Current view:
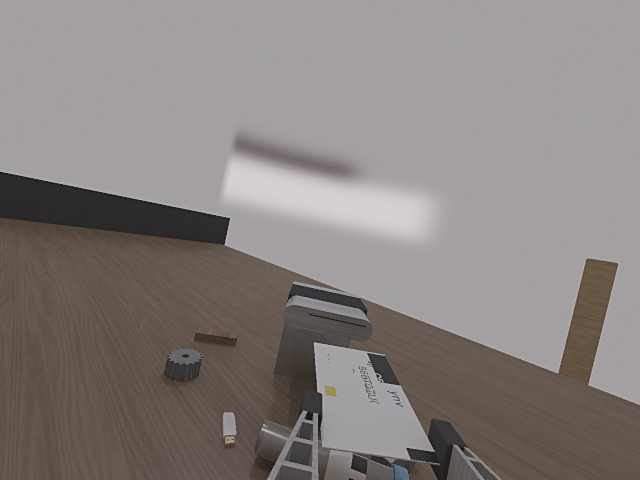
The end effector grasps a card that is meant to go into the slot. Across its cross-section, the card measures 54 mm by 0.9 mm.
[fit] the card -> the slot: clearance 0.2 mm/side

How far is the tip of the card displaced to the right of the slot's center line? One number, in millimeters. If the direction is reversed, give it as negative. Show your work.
Tip at (349, 348), slot at (337, 320)
Gap along the axis ≈ 52.0 mm
Pushed straight in, it lands at (342, 325)
Its miss has a component of 3.8 px to the right
Scale that way ≈ 1.08 px/mm
Offset = 3.8 / 1.08 = 3.5 mm
Final answer: 3.5
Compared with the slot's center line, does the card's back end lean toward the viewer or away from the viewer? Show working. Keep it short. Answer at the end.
If it were straight, the card would be seen about 24° from end-on
It's seen about 32° from end-on
Its back end leans 32 - 24 = 8° away from the viewer, so its tip points toward the viewer
Final answer: away
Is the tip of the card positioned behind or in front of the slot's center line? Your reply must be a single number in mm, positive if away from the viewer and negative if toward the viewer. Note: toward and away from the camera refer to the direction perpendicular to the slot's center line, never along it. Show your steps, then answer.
Tip at (349, 348), slot at (337, 320)
Gap along the axis ≈ 52.0 mm
Pushed straight in, it lands at (342, 325)
Its miss has a component of 5.9 px away from the viewer
Scale that way ≈ 1.07 px/mm
Offset = 5.9 / 1.07 = 5.5 mm
Final answer: 5.5
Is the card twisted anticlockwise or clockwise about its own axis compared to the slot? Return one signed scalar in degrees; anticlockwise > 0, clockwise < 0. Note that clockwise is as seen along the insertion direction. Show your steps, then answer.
Across its tip, its midline runs from (315, 343) to (382, 354)
Matched to the slot, that would run from (315, 342) to (382, 355)
So it's rolled about 0°
Final answer: 0
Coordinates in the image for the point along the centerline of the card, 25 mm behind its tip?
(355, 369)
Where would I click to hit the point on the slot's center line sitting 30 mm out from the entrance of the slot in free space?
(340, 332)
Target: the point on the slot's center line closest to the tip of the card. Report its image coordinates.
(342, 343)
